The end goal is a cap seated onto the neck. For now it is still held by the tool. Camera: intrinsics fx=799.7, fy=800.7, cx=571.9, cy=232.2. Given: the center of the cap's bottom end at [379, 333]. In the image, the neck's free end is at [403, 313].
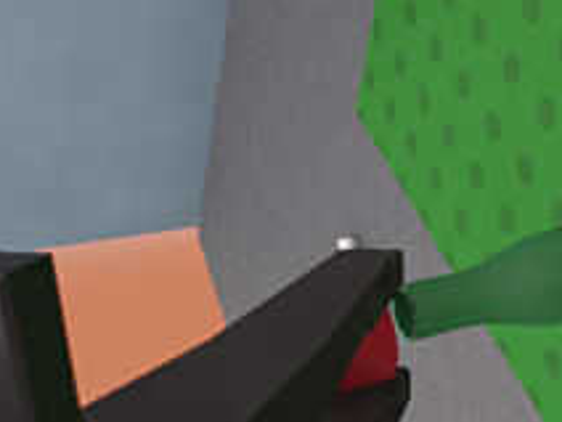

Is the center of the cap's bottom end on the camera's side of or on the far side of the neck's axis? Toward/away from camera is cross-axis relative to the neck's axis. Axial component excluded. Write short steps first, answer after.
Leading end at [379, 333], neck at [403, 313]
Gap along the axis ≈ 9.4 mm
Pushed straight on, it lands at [415, 324]
Its miss has a component of 9.5 px towards the camera
Scale that way ≈ 1.65 px/mm
Offset = 9.5 / 1.65 = 5.8 mm
=> camera's side
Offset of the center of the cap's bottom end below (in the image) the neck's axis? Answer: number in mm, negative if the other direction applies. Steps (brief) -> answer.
Leading end at [379, 333], neck at [403, 313]
Gap along the axis ≈ 9.4 mm
Pushed straight on, it lands at [415, 324]
Its miss has a component of 13.7 px down in the image
Scale that way ≈ 4.12 px/mm
Offset = 13.7 / 4.12 = 3.3 mm
=> +3.3
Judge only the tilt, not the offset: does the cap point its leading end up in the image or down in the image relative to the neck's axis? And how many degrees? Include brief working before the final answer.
Leading end at [379, 333]
10 mm back along its center line: [337, 343]
If it were straight, that would be at [337, 344]
The difference has a component of 0.2 px up in the image
At about 4.44 px/mm, that's 0.2 / 4.44 = 0.0 mm
Its back end leans asin(0.0 / 10) = 0° that way
=> 0 degrees
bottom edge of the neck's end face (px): [410, 342]
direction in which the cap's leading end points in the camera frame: [0.80, -0.16, 0.57]
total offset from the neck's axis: 6.7 mm
